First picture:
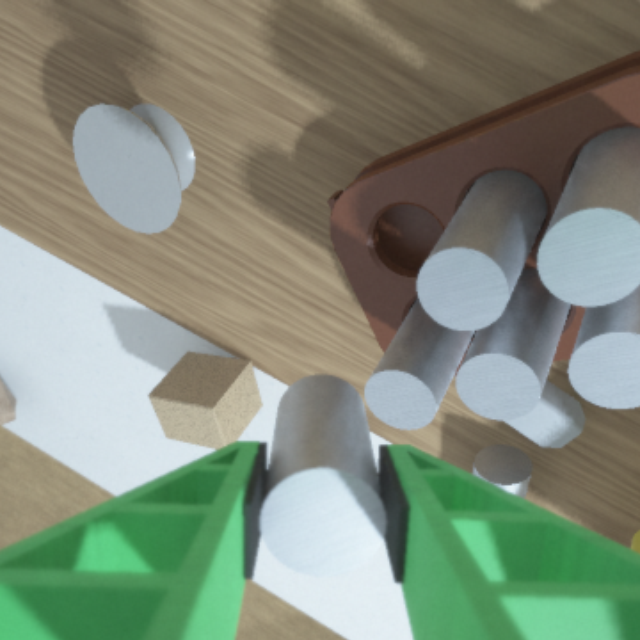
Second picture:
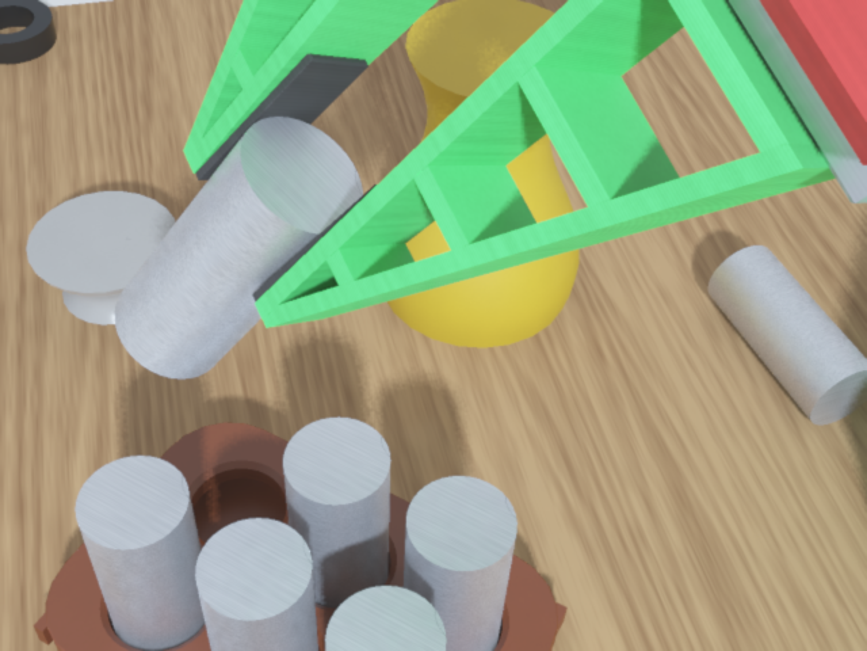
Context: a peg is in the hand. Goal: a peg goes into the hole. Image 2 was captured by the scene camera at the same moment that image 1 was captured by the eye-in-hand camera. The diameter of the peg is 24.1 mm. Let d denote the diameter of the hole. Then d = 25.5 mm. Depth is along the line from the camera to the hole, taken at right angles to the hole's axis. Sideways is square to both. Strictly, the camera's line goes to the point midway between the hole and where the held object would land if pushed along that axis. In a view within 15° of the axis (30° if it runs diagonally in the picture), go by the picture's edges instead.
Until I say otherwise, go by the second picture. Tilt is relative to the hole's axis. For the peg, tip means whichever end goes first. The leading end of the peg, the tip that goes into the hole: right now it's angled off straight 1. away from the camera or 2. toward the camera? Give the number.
1
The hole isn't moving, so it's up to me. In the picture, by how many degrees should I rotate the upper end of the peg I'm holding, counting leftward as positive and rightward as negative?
29°
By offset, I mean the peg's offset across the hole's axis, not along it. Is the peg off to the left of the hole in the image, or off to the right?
It's off to the left.
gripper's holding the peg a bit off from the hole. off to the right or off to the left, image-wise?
to the left
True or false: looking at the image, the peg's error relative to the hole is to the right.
False
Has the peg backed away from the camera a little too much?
No
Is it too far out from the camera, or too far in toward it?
Too far in toward the camera, 5.8 mm.
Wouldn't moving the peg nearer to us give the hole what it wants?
No
